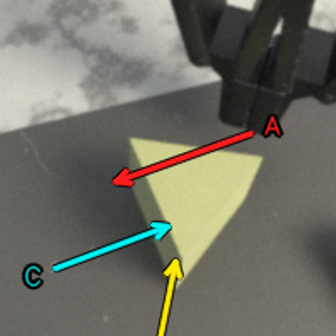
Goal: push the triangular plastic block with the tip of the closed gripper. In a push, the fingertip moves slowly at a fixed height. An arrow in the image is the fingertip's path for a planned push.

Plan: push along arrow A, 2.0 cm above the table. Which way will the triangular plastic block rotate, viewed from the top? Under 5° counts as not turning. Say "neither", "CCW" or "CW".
CCW
